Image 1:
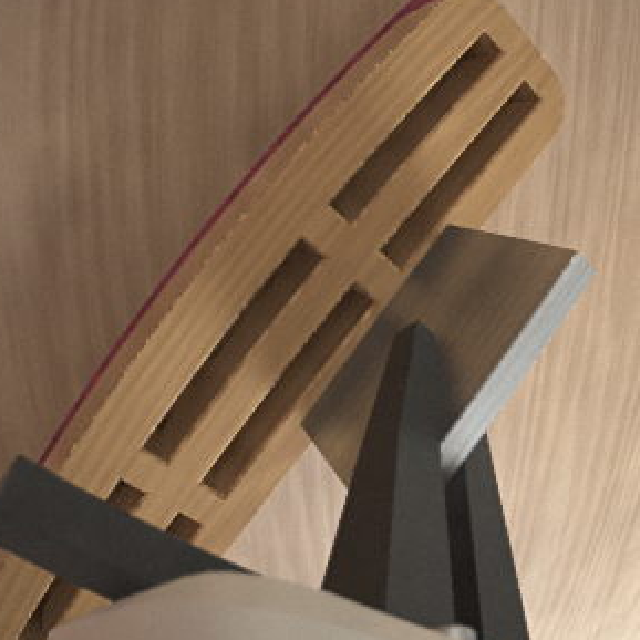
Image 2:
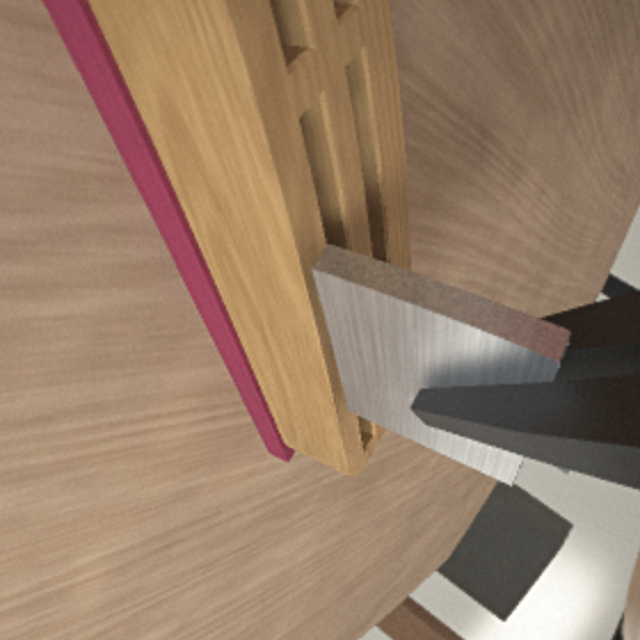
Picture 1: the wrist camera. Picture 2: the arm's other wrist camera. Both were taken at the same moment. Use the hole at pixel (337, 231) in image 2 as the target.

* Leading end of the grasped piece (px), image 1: (383, 329)
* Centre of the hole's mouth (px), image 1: (286, 393)
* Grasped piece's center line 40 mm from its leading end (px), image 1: (478, 389)
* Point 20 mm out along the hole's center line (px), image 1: (312, 429)
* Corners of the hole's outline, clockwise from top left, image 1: (354, 284), (376, 302), (224, 497), (200, 483)
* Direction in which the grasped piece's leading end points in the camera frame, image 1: [-0.42, -0.27, 0.86]
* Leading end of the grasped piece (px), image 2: (339, 341)
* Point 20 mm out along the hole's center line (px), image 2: (436, 264)
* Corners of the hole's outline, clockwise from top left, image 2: (322, 96), (359, 309), (345, 331), (301, 119)
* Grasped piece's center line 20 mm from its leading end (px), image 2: (426, 376)
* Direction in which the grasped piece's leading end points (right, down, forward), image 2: [-0.79, -0.38, 0.48]
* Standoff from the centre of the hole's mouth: 0.0017 m
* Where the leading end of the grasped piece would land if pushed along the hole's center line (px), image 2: (332, 338)
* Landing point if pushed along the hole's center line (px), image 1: (379, 328)
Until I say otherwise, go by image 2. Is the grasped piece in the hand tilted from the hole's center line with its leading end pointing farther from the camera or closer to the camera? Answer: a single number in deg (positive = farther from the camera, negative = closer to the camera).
0
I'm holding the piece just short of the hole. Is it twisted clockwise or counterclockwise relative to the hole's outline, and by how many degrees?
Counterclockwise, 2 degrees.
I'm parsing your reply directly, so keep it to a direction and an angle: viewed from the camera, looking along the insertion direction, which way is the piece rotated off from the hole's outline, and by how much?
counterclockwise 2°
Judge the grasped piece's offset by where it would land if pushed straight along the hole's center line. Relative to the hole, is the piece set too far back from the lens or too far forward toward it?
Too far back from the lens, 15.7 mm.
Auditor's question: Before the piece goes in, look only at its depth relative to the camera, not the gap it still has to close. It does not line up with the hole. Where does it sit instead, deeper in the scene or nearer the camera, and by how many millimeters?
Deeper in the scene, 15.7 mm
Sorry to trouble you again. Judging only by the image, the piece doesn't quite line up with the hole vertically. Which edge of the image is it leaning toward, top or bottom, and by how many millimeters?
Bottom, 20.3 mm
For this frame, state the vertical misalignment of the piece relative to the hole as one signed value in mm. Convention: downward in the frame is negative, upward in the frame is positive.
-20.3 mm
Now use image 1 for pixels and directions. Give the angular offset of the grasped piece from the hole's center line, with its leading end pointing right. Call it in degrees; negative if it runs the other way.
0
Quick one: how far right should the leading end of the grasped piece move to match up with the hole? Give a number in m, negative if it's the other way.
-0.0226
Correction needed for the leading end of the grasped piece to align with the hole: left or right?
Left
